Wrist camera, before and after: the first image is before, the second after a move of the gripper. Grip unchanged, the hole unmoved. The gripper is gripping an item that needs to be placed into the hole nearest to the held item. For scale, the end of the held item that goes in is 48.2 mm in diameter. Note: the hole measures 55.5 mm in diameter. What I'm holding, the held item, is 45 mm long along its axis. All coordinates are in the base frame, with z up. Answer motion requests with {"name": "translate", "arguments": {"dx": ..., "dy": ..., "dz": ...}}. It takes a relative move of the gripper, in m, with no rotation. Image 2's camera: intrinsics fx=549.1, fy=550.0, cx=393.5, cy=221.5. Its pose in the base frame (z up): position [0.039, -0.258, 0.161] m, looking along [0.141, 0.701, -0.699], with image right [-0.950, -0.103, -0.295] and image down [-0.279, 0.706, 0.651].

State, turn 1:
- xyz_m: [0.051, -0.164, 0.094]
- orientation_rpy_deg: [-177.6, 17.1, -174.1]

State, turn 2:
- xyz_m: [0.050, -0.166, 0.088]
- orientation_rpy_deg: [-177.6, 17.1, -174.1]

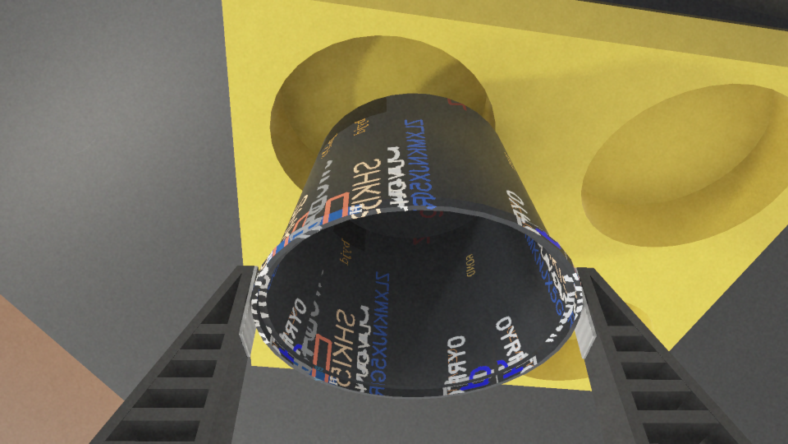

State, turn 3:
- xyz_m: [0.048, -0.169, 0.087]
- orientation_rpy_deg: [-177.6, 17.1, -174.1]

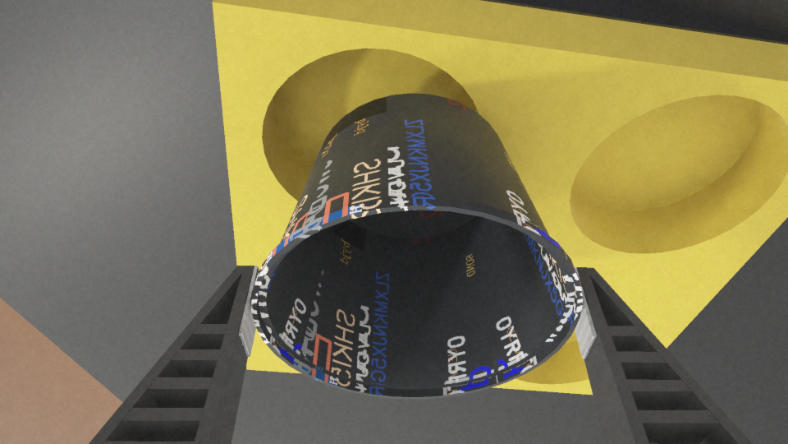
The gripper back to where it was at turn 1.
{"name": "translate", "arguments": {"dx": 0.003, "dy": 0.005, "dz": 0.007}}
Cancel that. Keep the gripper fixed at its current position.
{"name": "translate", "arguments": {"dx": 0.000, "dy": 0.000, "dz": 0.000}}
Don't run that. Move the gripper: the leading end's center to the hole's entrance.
{"name": "translate", "arguments": {"dx": 0.010, "dy": -0.005, "dz": 0.001}}
